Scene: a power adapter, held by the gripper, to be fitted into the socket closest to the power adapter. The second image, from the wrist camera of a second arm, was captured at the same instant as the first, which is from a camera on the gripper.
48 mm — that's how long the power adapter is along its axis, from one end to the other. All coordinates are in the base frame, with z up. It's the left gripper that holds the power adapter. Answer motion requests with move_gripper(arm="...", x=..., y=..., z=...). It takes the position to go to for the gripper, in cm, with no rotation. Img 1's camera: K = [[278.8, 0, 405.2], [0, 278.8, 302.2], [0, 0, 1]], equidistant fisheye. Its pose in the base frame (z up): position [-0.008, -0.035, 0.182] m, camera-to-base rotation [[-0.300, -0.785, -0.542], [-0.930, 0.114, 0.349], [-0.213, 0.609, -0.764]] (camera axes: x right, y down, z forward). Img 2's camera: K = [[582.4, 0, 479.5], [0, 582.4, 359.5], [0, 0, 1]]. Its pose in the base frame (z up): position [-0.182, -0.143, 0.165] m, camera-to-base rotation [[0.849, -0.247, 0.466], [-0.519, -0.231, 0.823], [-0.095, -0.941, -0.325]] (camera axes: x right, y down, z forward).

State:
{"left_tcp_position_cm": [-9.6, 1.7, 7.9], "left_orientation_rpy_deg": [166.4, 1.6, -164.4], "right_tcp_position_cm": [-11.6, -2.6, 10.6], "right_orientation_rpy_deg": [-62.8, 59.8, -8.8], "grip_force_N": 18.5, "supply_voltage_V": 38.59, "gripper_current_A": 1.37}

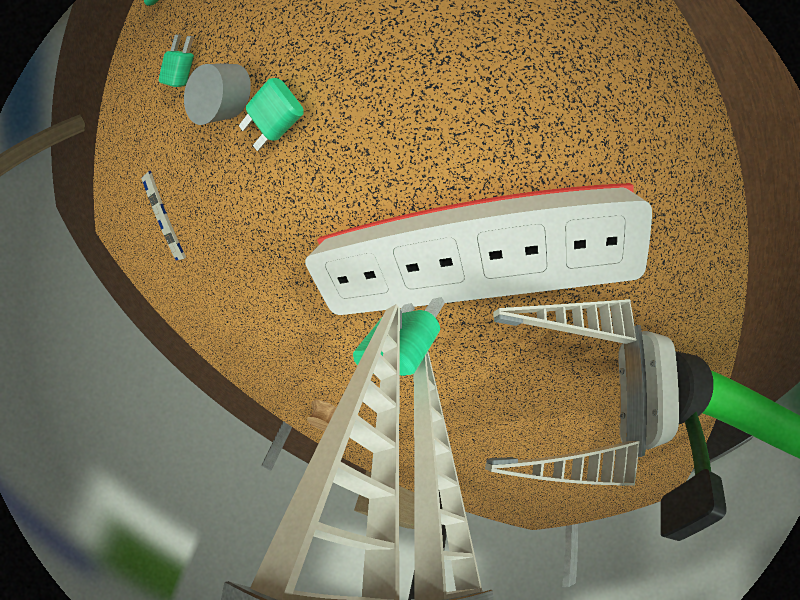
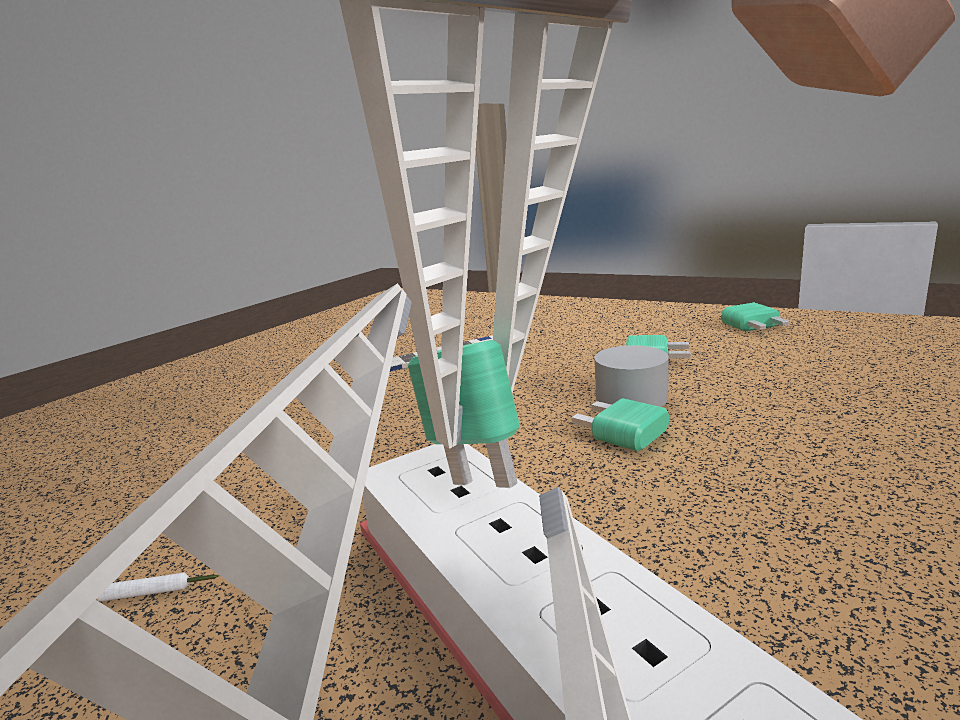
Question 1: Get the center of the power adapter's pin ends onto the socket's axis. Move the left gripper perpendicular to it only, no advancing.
move_gripper(arm="left", x=-8.6, y=1.5, z=7.9)

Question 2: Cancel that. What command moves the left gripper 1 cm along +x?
move_gripper(arm="left", x=-8.6, y=1.7, z=7.9)
